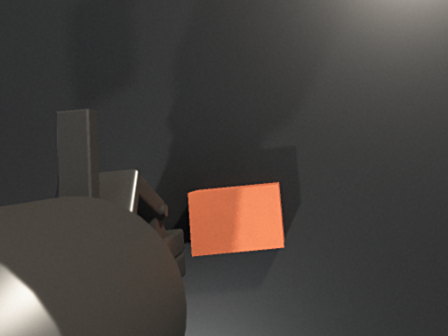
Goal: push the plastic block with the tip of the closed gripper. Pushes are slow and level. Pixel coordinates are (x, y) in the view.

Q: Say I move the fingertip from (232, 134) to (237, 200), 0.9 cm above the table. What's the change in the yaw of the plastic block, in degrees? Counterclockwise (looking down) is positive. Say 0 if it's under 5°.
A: 0
